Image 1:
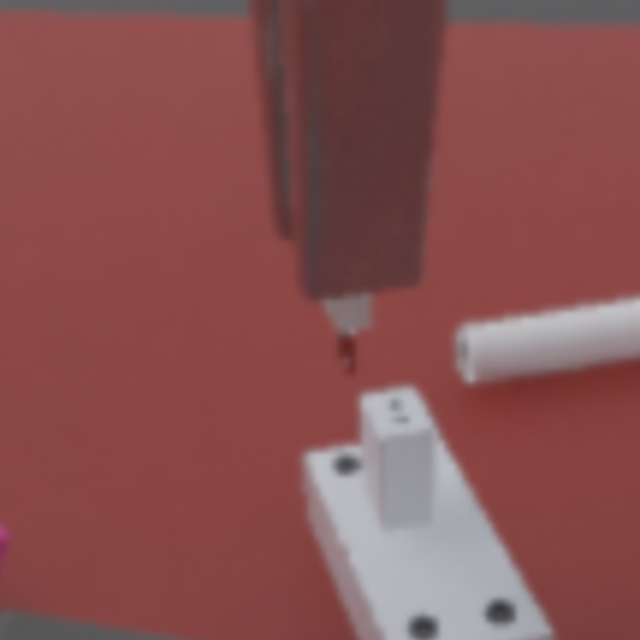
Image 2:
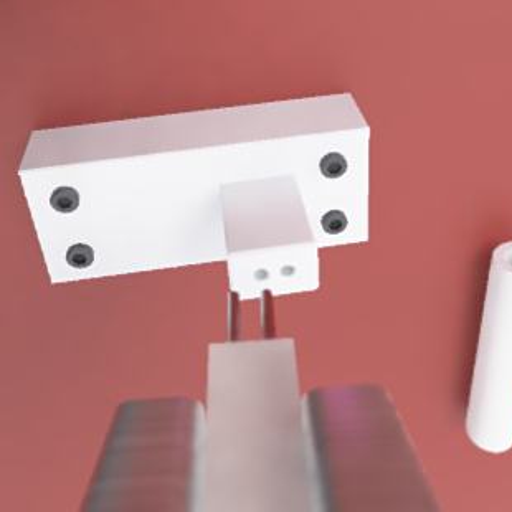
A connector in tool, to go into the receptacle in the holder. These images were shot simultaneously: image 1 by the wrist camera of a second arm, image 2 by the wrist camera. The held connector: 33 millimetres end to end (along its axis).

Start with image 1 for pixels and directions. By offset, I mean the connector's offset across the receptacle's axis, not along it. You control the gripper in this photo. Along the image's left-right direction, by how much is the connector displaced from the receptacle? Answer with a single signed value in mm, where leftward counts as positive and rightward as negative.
+7 mm
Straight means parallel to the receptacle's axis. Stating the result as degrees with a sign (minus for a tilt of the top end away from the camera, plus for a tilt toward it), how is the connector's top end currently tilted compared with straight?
+5°
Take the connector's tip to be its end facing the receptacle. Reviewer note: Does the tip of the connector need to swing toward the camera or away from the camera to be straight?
The tip needs to swing 5° toward the camera.
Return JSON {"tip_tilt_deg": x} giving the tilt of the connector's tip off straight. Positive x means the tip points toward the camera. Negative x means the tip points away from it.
{"tip_tilt_deg": -5}
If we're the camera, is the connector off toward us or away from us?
toward us
